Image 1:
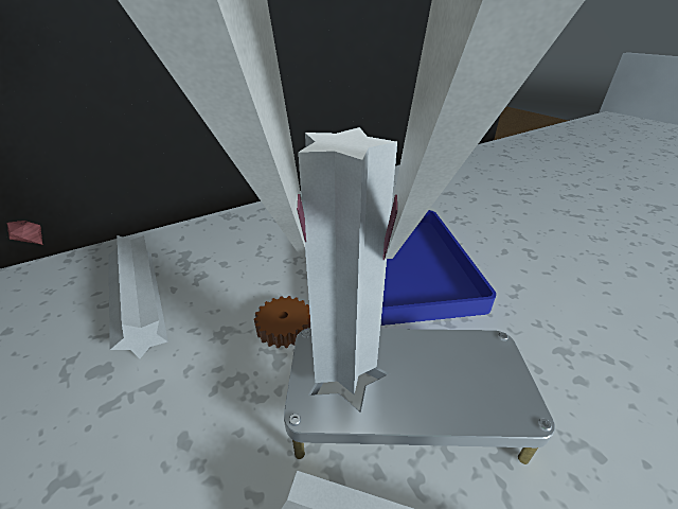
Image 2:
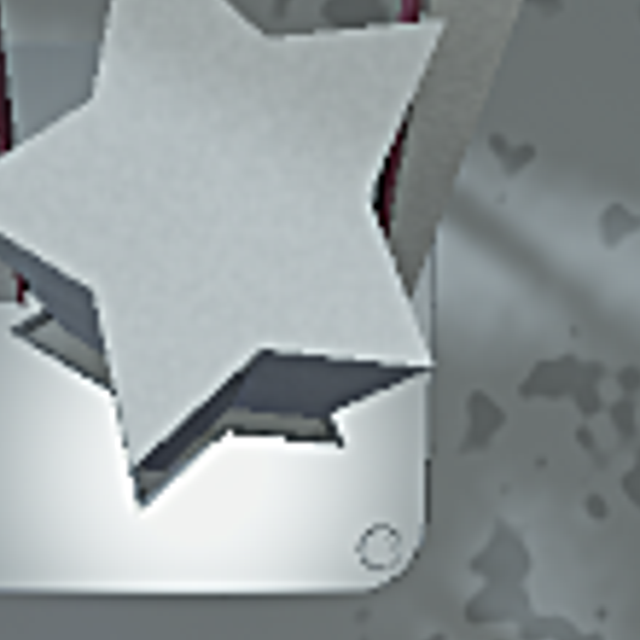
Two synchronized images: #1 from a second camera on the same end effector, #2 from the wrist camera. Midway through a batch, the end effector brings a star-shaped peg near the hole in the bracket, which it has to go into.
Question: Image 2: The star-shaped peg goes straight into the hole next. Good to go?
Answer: Yes. It's lined up and straight, so push it straight in.
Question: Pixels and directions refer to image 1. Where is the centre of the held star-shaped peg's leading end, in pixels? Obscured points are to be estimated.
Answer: (343, 366)
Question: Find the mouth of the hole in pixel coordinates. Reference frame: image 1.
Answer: (345, 372)
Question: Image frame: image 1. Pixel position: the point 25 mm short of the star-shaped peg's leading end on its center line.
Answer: (343, 330)
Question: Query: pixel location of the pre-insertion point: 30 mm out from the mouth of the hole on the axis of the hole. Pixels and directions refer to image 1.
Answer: (346, 330)
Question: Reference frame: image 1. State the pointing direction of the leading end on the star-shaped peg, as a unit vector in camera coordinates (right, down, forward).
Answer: [0.00, 0.81, 0.58]
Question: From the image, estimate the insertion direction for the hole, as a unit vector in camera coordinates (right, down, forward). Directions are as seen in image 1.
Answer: [0.01, 0.82, 0.58]
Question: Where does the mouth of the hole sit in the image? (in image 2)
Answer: (195, 331)
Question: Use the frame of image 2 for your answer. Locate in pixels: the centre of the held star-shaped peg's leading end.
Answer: (206, 331)
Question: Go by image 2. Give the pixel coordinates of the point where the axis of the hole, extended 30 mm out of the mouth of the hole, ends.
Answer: (195, 310)
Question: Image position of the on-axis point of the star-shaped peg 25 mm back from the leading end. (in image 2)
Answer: (208, 313)
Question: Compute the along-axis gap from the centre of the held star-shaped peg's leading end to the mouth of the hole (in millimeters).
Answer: 4.7
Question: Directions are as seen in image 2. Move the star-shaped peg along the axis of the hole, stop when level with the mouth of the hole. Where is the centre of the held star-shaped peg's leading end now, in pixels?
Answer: (206, 334)
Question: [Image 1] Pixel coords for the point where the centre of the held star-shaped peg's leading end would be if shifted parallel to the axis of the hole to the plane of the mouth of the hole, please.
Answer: (343, 372)
